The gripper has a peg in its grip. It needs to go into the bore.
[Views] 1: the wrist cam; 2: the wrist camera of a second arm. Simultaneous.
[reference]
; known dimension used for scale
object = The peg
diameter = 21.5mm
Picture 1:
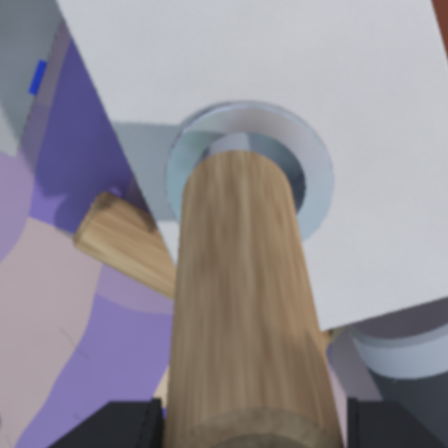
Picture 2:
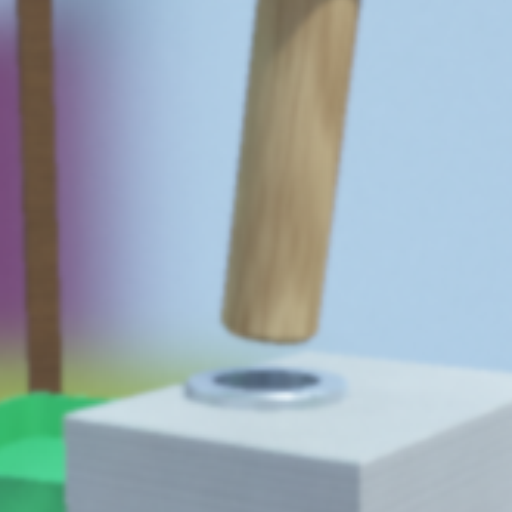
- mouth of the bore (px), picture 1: (249, 186)
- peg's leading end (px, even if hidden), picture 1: (237, 198)
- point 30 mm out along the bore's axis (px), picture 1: (235, 254)
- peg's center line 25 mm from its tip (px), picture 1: (240, 250)
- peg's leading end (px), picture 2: (267, 335)
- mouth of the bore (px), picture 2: (266, 379)
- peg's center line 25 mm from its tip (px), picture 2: (281, 221)
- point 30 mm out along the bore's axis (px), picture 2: (266, 242)
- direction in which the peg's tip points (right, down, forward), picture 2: [-0.10, 0.97, 0.23]
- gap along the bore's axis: 9.4 mm
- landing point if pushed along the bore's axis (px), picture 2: (267, 378)
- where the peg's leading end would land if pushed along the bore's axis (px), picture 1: (241, 179)
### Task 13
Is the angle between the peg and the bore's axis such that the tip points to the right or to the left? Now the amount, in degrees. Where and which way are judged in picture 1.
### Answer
6 degrees left
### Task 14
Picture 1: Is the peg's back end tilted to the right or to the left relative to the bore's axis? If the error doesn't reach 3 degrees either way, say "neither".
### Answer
right
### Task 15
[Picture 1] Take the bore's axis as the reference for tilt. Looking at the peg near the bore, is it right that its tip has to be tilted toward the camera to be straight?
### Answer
Yes
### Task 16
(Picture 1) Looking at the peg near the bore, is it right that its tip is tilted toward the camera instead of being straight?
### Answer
No
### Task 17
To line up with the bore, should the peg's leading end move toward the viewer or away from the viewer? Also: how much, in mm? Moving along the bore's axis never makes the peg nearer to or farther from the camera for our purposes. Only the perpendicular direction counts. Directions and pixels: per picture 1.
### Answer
1.2 mm away
